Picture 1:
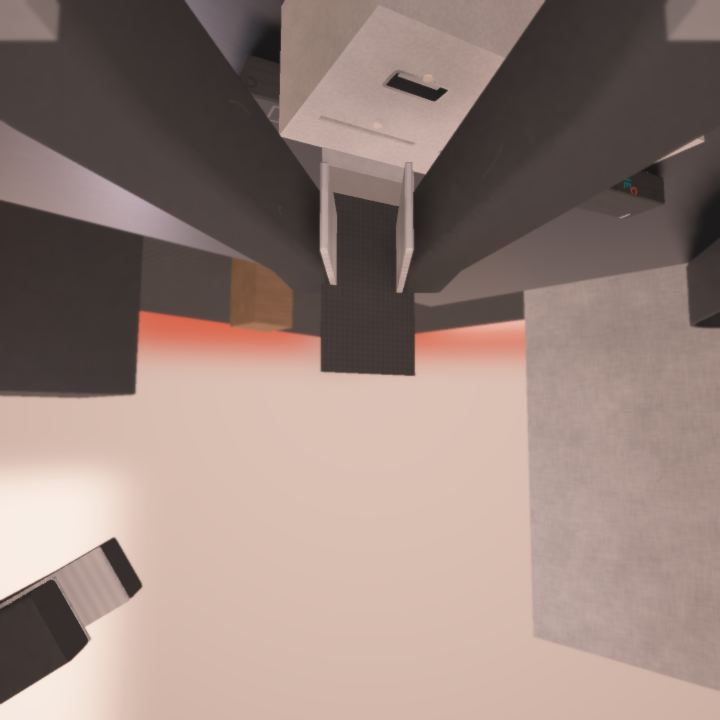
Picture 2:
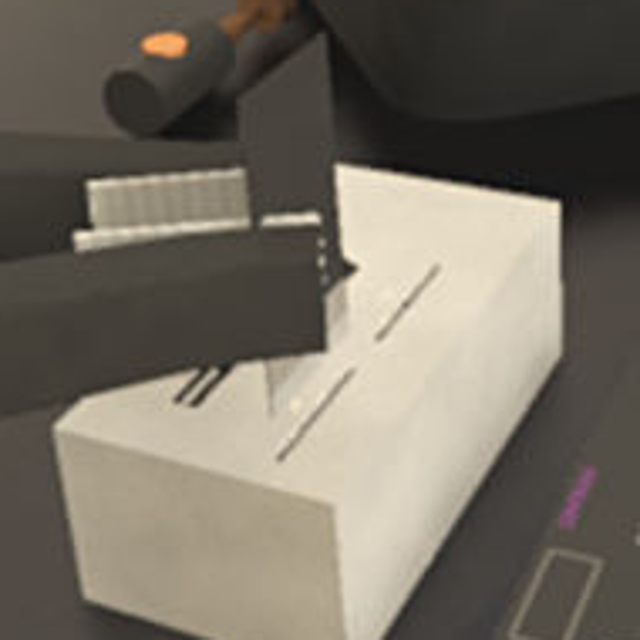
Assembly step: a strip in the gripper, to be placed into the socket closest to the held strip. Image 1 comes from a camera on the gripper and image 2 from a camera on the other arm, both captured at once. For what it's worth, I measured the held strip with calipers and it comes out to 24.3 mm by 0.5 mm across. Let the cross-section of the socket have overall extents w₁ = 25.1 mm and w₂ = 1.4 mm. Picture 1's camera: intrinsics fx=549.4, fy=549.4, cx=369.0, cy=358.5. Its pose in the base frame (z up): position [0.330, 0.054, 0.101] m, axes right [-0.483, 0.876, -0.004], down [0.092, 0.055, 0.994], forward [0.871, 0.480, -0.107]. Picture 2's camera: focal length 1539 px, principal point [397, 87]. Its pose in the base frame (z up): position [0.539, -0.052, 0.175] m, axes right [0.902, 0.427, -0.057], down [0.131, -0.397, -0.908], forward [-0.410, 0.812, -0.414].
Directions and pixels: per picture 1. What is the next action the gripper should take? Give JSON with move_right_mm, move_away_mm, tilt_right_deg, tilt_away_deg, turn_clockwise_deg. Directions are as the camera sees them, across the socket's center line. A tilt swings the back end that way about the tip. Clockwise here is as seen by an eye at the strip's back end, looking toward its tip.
{"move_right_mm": -0.1, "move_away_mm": 0.2, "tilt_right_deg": 0, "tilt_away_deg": 0, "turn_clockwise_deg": 0}

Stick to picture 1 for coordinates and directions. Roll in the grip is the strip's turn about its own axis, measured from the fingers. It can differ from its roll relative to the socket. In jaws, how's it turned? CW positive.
+29°

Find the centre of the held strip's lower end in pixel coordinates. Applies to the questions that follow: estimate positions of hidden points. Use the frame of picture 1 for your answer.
[369, 159]

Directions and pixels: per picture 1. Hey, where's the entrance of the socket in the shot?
[369, 131]

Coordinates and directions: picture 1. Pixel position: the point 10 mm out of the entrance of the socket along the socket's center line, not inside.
[369, 172]

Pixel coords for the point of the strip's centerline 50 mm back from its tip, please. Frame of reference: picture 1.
[369, 371]

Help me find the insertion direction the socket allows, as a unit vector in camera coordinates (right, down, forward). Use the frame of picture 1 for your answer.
[0.00, -0.99, 0.11]

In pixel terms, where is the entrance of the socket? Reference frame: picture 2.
[317, 411]

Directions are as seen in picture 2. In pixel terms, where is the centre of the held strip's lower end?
[312, 372]

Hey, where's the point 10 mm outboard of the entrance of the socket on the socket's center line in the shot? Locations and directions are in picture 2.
[312, 356]

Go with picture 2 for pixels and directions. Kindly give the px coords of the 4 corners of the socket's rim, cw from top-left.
[350, 365], [358, 367], [281, 461], [272, 458]

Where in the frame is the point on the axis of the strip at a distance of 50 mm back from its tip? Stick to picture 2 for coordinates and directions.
[283, 68]

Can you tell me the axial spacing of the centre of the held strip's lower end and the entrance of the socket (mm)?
7 mm

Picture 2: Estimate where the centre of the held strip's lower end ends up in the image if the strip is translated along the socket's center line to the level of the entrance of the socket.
[315, 410]

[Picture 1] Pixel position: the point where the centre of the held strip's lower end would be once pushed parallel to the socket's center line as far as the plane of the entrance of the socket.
[370, 131]

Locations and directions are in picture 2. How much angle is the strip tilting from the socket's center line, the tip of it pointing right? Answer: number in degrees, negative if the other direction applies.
0

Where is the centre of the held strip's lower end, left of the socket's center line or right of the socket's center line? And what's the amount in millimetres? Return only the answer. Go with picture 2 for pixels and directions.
0 mm
